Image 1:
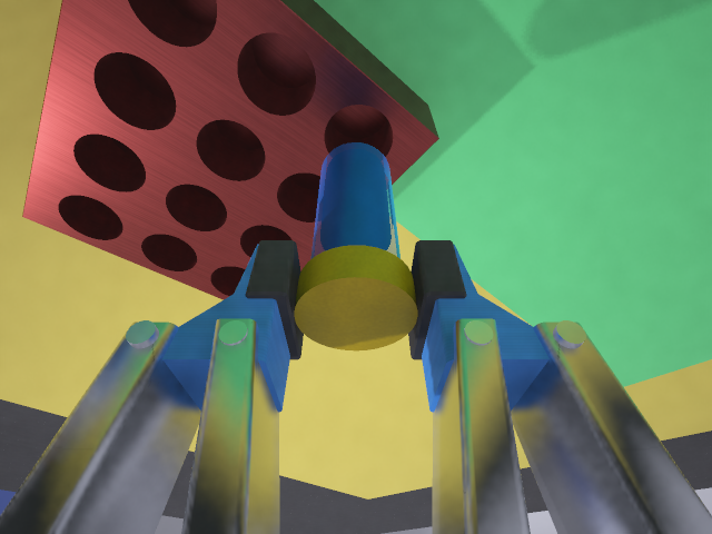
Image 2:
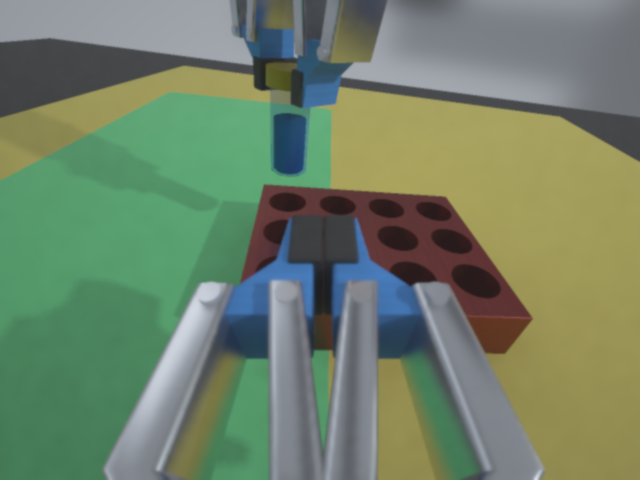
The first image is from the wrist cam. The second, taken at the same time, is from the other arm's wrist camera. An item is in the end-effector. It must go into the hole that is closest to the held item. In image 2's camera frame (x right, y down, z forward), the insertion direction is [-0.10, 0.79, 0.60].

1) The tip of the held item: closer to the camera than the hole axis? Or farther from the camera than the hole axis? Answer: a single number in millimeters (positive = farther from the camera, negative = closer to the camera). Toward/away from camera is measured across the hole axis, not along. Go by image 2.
-1
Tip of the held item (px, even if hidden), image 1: (355,172)
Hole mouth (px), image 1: (358,139)
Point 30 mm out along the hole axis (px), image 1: (359,187)
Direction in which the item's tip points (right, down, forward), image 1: [0.00, -0.72, 0.69]
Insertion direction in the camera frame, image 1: [0.00, -0.72, 0.69]
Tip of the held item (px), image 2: (288,169)
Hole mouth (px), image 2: (287,201)
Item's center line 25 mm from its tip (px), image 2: (289,128)
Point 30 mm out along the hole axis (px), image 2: (289,158)
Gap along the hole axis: 23 mm
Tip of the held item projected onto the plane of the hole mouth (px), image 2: (287,202)
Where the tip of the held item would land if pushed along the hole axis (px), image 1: (355,136)
